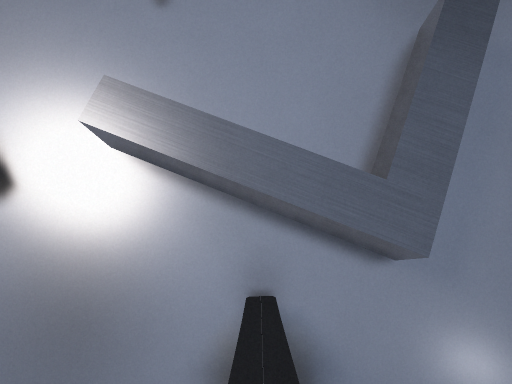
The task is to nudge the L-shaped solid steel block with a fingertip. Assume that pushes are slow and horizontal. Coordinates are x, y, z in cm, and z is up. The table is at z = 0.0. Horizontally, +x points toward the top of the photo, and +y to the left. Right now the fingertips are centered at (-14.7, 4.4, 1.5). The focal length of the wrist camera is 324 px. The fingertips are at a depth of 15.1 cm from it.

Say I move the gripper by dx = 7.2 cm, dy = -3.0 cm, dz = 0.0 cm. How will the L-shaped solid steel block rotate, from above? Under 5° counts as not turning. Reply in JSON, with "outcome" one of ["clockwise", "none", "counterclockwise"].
{"outcome": "none"}
